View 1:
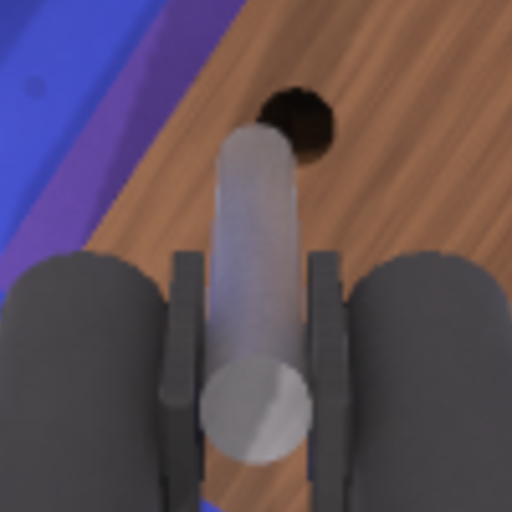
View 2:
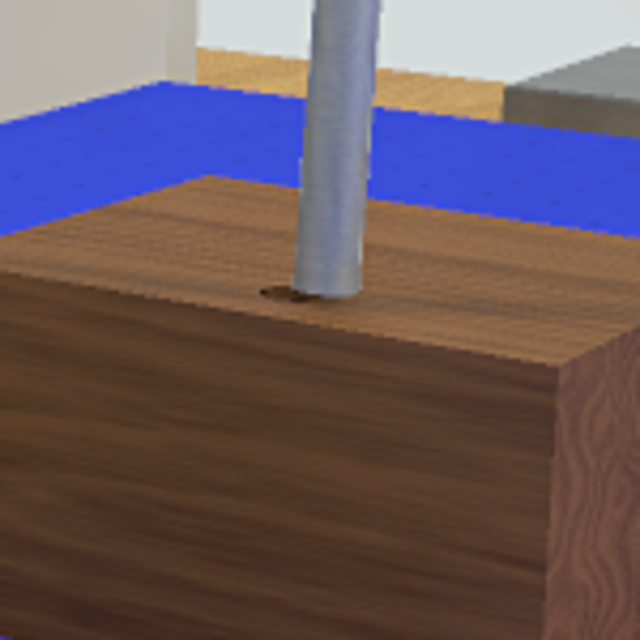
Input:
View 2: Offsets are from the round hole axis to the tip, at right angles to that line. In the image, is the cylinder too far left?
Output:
No
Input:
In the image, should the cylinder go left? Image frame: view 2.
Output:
Yes
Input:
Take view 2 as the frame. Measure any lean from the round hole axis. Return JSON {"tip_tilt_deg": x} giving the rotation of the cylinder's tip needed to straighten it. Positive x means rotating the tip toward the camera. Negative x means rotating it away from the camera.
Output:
{"tip_tilt_deg": -4}
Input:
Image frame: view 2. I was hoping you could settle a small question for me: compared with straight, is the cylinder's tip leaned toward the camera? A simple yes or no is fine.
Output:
Yes
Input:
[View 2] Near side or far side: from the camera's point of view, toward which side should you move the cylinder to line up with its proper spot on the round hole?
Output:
Far side
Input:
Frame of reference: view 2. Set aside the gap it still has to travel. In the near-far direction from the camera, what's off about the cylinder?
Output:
It's too near the camera.
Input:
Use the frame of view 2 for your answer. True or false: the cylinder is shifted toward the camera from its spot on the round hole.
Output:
True
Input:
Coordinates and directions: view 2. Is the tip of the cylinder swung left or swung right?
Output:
It's swung left.
